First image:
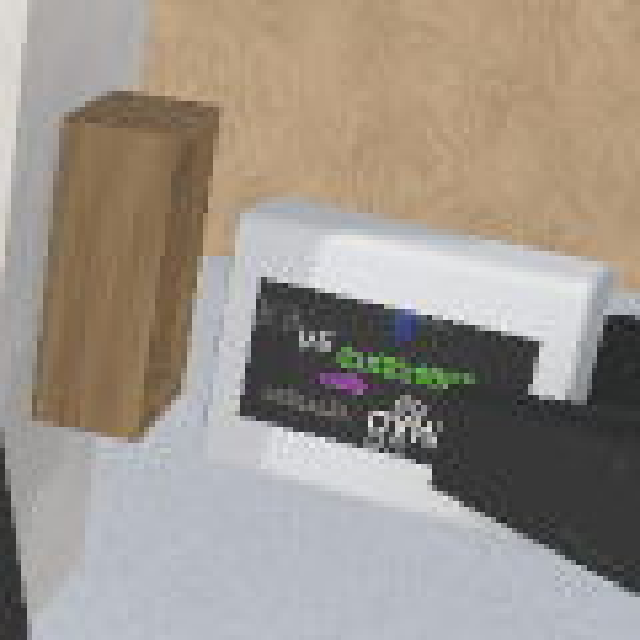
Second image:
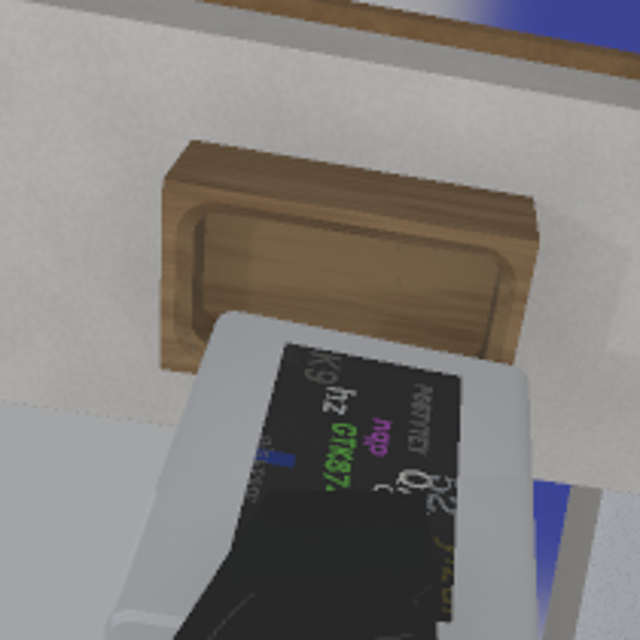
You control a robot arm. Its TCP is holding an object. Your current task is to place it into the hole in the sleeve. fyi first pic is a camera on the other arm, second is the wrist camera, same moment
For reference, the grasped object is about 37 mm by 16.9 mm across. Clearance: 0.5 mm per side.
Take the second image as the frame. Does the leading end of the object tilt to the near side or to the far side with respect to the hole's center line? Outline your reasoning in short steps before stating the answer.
If it were straight, the object would be seen about 29° from end-on
It's seen about 35° from end-on
Its back end leans 35 - 29 = 6° to the far side, so its leading end points to the near side
=> Near side
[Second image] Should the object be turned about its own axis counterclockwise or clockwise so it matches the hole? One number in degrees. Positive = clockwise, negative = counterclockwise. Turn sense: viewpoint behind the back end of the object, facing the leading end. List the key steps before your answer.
Across its leading end, its midline runs from (218, 366) to (510, 422)
Matched to the hole, that would run from (218, 372) to (512, 416)
So it's rolled about 3° clockwise
=> -3
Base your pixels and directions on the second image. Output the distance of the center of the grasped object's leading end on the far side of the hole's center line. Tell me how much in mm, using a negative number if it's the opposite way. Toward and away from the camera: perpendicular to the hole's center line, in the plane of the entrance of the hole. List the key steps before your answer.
The second image: leading end at (366, 394), hole at (342, 307)
The first image: leading end at (236, 327), hole at (179, 273)
Let g be the gap along the axis, d the offset away from the second image's camera, and s the offset to the right in the second image
s ≈ 4.9 mm
In the second image it looks 9.3 mm out along the axis: 0.42 g + 0.91 d - 0.04 s = 9.3
In the first image it looks 9.4 mm out along the axis: 0.98 g - 0.21 d + 0.05 s = 9.4
Solving: g = 10.5 mm, d = 5.6 mm
=> 5.6
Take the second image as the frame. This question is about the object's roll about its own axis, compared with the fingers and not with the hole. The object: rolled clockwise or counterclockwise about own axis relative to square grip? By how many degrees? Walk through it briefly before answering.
Across its leading end, its midline runs from (218, 366) to (510, 422)
Square in the fingers, that would run from (219, 392) to (514, 397)
So it's rolled about 12° clockwise
=> 12 deg clockwise
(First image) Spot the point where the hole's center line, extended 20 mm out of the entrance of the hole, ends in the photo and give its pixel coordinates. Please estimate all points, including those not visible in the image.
(313, 298)
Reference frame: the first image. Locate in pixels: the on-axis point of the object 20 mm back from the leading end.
(371, 359)
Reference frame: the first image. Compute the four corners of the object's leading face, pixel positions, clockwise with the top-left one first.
(236, 213), (274, 197), (235, 430), (198, 457)
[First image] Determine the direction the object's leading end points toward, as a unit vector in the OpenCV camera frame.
[-0.88, -0.24, 0.40]
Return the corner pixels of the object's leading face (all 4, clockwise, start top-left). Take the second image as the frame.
(223, 310), (526, 370), (495, 470), (213, 418)
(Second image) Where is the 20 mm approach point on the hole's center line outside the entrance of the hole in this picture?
(325, 382)
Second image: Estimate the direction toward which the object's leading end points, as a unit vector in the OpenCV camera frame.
[0.03, -0.66, 0.75]
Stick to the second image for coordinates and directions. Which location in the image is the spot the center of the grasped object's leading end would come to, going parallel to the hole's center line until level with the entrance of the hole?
(373, 355)
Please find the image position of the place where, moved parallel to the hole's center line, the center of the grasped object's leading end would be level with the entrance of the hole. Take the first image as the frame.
(164, 312)
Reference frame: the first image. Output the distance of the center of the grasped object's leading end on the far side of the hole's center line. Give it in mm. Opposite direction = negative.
-4.2
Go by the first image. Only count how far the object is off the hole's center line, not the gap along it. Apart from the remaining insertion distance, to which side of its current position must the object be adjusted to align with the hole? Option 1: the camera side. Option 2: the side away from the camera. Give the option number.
2
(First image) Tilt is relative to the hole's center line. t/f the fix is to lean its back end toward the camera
false
